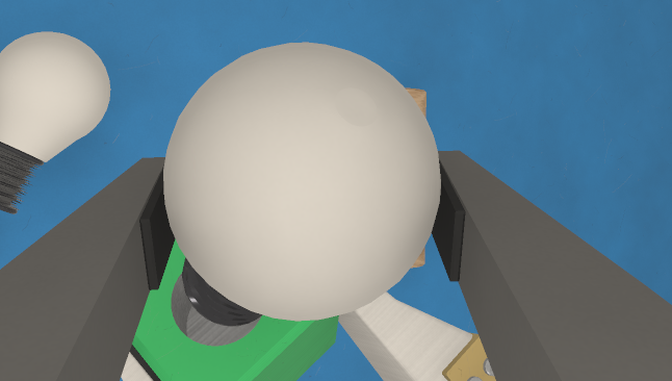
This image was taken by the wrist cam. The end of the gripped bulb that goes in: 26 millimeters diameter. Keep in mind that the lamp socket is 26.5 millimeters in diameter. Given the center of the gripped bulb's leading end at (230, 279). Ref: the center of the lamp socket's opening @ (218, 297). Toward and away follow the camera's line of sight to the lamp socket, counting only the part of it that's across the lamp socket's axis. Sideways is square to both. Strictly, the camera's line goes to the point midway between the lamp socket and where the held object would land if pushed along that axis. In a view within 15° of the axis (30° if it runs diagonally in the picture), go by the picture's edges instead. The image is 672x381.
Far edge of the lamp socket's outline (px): (204, 256)
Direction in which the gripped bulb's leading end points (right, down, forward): [-0.35, 0.50, 0.79]
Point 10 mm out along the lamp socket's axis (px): (214, 286)
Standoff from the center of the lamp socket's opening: 0.0144 m
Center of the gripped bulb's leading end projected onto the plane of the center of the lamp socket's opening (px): (236, 296)
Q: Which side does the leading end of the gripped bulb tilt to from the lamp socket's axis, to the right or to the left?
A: Left
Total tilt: 19.9 degrees
